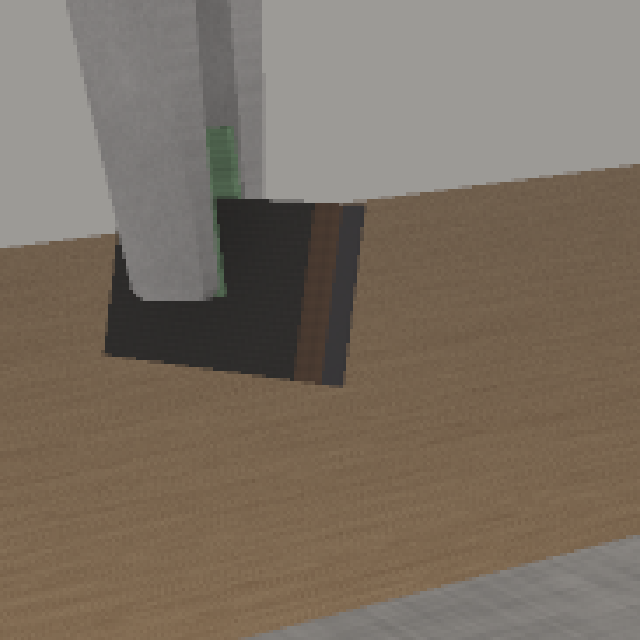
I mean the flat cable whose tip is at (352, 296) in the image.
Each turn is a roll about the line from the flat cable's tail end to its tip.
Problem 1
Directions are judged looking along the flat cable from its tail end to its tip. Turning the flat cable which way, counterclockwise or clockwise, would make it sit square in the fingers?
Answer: Clockwise
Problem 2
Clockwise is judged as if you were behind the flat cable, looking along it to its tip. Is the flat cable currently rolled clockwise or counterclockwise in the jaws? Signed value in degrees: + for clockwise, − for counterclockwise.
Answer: -16
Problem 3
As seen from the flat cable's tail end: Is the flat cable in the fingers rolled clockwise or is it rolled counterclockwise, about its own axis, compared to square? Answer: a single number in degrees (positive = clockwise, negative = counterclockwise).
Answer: -16
